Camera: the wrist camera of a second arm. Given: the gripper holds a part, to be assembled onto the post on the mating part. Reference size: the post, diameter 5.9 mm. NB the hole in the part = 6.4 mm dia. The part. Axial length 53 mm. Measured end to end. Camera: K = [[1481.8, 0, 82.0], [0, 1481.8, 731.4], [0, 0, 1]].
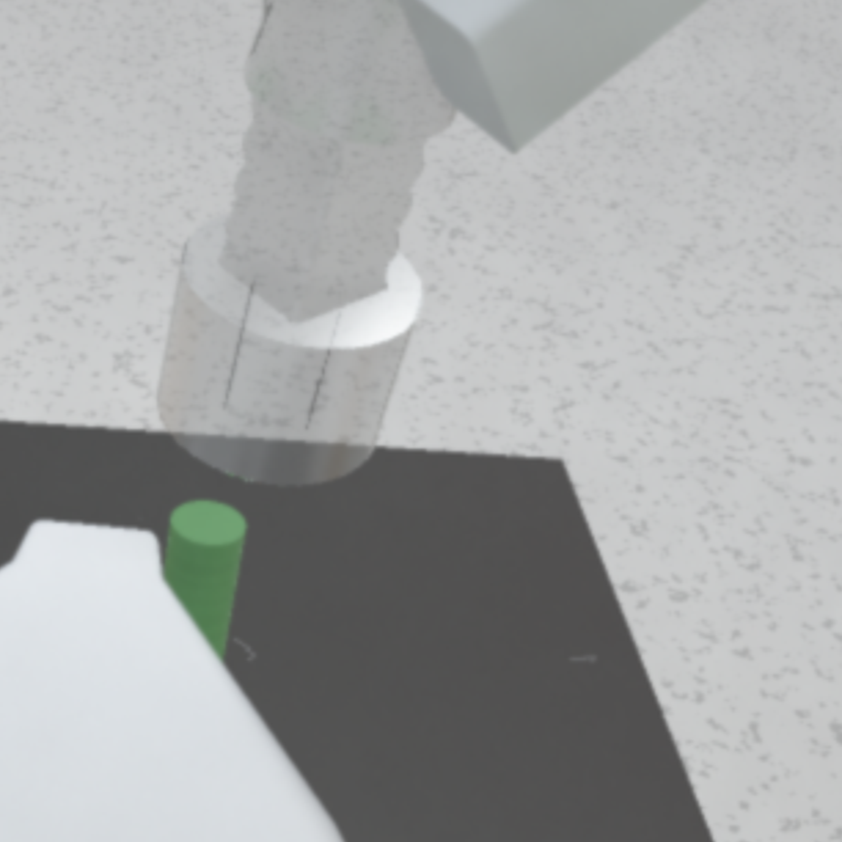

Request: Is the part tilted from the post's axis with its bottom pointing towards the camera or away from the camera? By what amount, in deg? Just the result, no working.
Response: 6.3° away

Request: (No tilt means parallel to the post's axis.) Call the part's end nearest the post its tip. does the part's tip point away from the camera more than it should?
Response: yes

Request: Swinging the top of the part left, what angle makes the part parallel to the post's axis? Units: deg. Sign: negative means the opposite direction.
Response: 3.6

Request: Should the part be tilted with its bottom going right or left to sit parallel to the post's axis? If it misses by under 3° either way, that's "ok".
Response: right

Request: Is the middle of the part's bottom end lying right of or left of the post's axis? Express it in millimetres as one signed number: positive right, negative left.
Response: 3

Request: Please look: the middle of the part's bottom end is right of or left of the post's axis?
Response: right

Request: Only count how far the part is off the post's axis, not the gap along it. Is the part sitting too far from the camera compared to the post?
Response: No

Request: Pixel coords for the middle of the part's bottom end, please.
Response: (266, 413)

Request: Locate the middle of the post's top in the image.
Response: (208, 522)

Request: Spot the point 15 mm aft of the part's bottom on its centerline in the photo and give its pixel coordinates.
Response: (314, 228)

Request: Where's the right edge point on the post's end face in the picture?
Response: (245, 528)

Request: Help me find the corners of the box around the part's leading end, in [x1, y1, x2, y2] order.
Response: [155, 346, 376, 487]

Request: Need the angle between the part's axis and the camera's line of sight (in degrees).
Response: 53.6

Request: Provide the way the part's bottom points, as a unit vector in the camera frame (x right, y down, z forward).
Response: [-0.11, 0.64, 0.76]

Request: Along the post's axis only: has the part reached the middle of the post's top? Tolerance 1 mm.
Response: no

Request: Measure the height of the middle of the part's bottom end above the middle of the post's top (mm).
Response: 11

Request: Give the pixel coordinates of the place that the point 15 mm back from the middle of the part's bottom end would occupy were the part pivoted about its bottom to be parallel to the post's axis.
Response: (301, 214)

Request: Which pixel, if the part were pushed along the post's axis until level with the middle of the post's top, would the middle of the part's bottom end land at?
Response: (245, 534)

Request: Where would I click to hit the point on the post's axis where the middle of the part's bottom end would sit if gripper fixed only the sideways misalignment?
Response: (226, 402)
